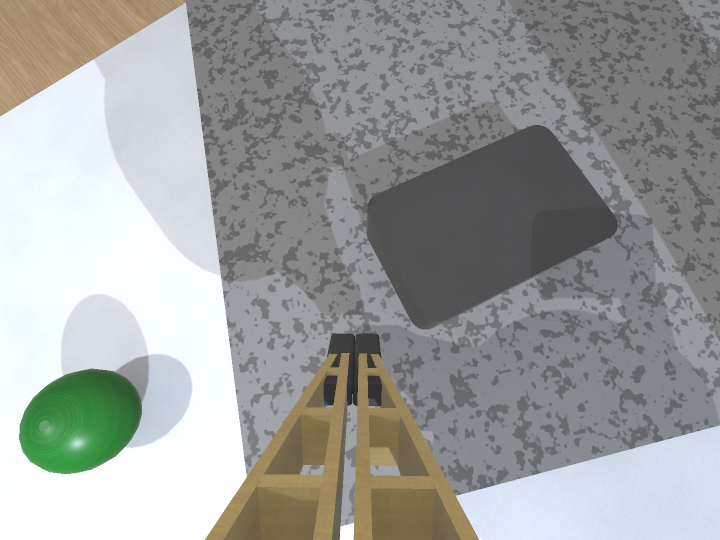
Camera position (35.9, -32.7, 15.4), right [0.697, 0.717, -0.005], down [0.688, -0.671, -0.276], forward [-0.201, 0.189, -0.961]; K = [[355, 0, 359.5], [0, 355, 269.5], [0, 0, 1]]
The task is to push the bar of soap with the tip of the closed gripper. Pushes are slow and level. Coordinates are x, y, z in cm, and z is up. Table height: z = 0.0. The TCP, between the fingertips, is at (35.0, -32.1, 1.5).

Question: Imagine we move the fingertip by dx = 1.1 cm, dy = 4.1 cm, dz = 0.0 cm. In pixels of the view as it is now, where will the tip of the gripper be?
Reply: (448, 289)

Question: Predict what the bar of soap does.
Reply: It slides, and turns counterclockwise by about 10° (seen from above).

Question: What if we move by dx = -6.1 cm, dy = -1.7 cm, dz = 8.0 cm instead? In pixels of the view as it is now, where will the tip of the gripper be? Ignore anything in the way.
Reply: (64, 142)

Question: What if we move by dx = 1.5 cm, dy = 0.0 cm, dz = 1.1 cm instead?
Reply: (384, 372)

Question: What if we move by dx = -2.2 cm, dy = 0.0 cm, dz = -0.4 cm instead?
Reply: (317, 303)
